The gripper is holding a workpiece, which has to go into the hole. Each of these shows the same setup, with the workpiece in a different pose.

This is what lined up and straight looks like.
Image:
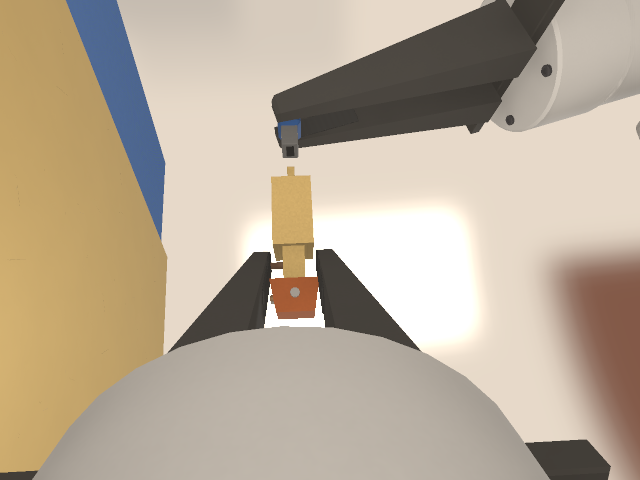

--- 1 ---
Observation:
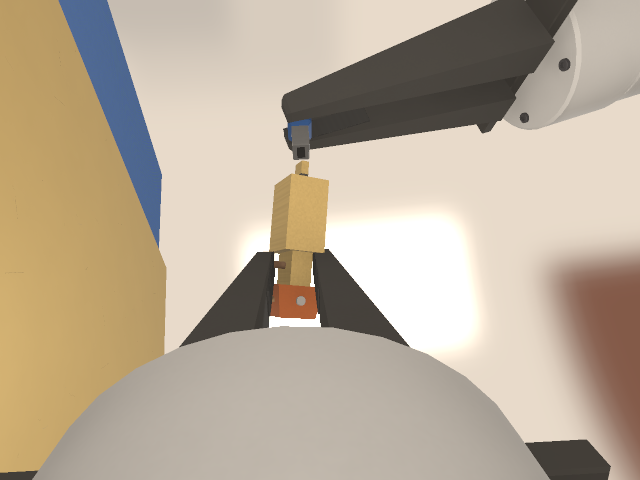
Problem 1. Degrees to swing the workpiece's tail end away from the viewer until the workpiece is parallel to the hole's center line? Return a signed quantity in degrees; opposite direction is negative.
-14
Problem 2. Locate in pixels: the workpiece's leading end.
[302, 163]
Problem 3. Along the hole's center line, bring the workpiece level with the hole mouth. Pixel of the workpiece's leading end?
[301, 149]

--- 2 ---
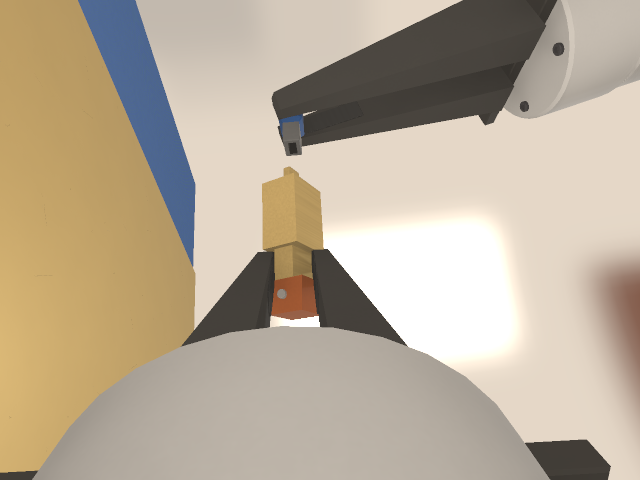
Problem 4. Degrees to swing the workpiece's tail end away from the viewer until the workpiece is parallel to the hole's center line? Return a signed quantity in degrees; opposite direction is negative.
-2
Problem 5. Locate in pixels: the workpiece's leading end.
[291, 170]
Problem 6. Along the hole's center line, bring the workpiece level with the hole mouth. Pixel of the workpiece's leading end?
[290, 153]

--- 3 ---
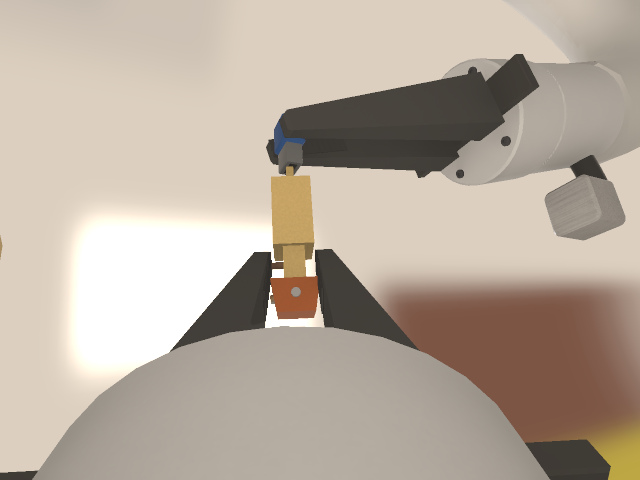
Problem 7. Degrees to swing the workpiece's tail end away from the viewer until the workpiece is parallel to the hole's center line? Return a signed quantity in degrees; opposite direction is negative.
0
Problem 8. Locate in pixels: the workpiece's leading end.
[289, 171]
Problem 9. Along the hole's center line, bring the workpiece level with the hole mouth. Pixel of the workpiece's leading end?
[289, 170]

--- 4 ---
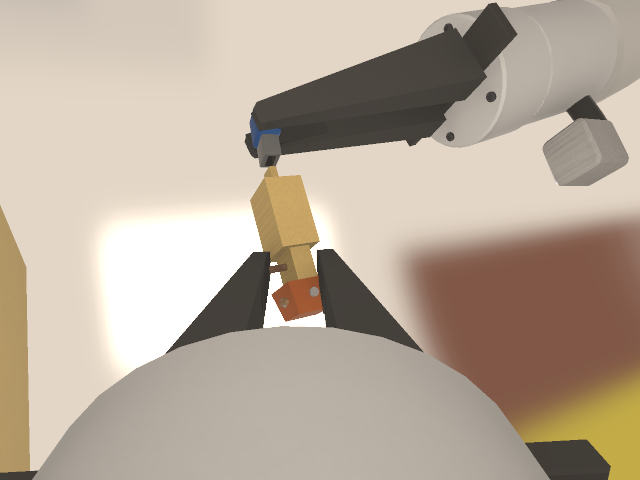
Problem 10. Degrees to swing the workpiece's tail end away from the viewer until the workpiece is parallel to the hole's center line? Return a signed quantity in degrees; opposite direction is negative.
-3
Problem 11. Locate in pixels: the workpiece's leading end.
[269, 170]
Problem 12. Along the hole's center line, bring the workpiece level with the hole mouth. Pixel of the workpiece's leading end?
[268, 162]

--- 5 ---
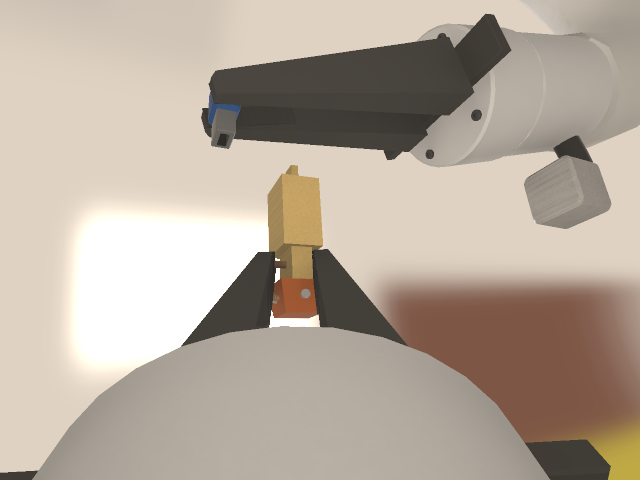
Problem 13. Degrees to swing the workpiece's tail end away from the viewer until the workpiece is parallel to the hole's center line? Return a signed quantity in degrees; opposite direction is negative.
-2
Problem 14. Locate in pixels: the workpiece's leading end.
[291, 169]
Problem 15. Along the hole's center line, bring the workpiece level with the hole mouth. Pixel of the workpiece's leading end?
[291, 168]

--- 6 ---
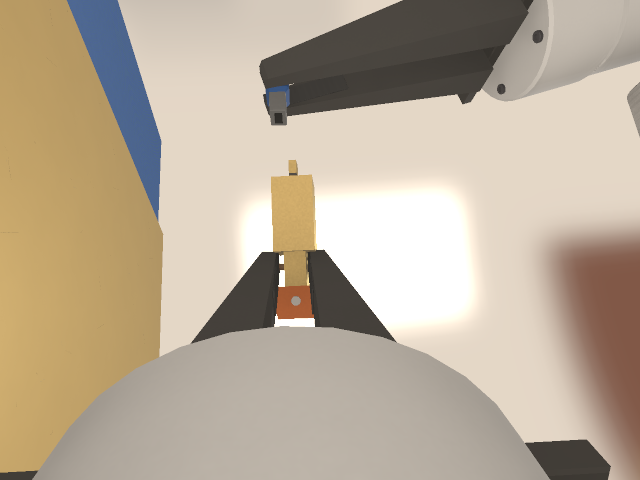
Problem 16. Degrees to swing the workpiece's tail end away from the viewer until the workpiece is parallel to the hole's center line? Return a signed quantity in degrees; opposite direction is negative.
-11
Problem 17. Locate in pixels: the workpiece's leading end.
[293, 162]
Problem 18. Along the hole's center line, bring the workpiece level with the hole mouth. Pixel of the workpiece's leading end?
[291, 111]

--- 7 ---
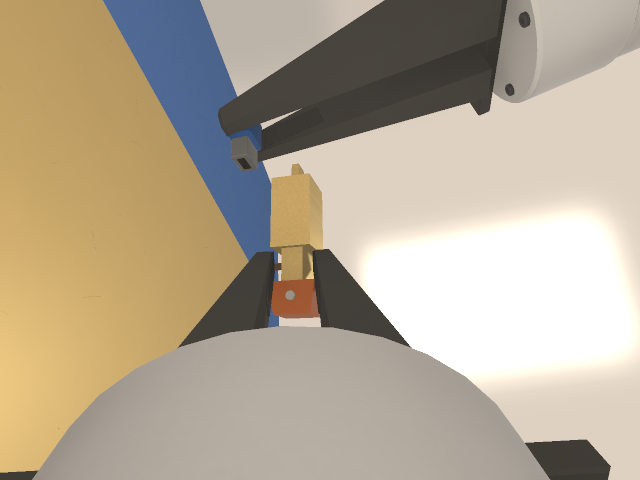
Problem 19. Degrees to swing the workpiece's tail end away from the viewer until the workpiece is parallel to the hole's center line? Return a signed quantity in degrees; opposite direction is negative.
-8
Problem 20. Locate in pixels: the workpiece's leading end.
[297, 167]
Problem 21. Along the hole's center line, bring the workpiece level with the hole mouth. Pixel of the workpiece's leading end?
[297, 166]
